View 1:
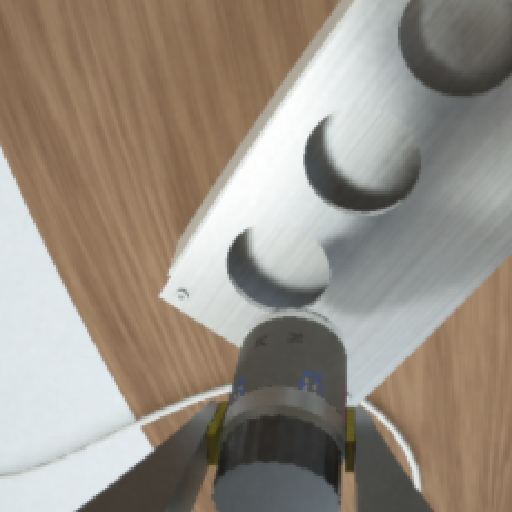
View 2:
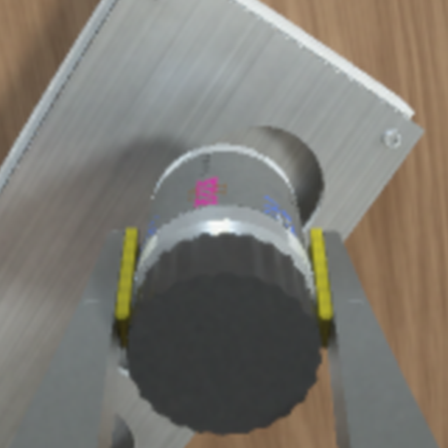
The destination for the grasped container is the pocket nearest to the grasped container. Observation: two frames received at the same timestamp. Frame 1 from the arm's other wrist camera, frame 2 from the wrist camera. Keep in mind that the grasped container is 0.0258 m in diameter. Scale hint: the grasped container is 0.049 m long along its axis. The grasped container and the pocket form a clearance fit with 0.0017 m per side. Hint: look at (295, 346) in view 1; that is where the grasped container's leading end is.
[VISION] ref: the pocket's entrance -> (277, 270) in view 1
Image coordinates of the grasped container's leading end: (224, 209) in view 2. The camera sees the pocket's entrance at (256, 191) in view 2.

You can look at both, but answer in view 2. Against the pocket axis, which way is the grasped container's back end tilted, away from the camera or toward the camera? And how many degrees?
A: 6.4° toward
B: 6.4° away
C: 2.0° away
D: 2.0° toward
D
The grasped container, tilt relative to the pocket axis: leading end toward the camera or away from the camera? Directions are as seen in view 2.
away
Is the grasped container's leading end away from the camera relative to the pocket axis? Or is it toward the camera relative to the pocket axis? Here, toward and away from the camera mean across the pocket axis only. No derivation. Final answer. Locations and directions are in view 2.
toward
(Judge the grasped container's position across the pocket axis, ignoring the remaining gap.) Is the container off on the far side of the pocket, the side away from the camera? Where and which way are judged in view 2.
No
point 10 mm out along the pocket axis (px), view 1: (269, 289)
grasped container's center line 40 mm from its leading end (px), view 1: (279, 469)
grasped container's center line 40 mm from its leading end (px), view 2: (224, 323)
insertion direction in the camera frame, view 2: [-0.10, -0.34, 0.94]
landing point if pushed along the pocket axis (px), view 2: (212, 164)
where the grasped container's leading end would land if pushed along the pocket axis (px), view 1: (311, 293)
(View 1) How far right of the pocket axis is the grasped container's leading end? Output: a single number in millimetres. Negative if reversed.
11
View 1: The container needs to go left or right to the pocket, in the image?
Left
